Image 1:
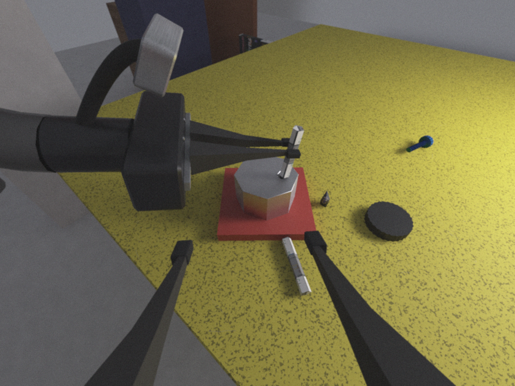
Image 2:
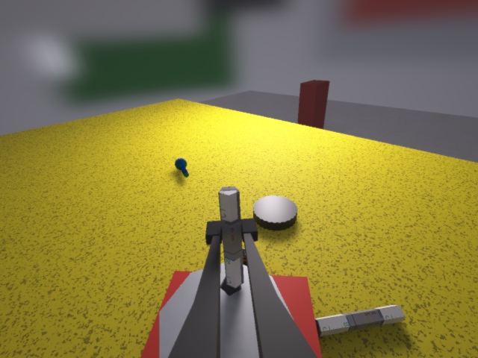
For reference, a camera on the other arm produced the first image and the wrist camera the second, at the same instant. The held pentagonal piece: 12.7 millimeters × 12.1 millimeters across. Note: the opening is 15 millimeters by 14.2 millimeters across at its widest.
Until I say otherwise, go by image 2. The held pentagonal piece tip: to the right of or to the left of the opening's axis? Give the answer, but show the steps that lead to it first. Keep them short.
Tip at (235, 281), opening at (230, 284)
Gap along the axis ≈ 2.4 mm
Pushed straight in, it lands at (235, 283)
Its miss has a component of 4.5 px to the right
Scale that way ≈ 1.38 px/mm
Offset = 4.5 / 1.38 = 3.3 mm
Answer: Right
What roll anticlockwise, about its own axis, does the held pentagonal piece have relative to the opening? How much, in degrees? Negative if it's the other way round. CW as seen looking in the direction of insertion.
10
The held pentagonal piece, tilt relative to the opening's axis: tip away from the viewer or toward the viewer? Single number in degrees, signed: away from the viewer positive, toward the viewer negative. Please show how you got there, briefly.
If it were straight, the held pentagonal piece would be seen about 35° from end-on
It's seen about 43° from end-on
Its rear end leans 43 - 35 = 8° away from the viewer, so its tip points toward the viewer
Answer: -8
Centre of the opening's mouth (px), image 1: (282, 175)
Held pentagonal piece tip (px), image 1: (284, 175)
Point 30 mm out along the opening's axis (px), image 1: (284, 157)
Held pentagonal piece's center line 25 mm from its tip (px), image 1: (288, 161)
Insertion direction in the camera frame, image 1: [0.00, 0.67, 0.74]
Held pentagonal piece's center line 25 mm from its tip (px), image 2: (233, 253)
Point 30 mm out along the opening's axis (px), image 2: (227, 256)
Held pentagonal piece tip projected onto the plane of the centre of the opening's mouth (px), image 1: (283, 176)
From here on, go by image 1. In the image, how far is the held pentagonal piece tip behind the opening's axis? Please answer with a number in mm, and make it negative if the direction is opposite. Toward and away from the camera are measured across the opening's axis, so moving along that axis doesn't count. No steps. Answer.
-2.7
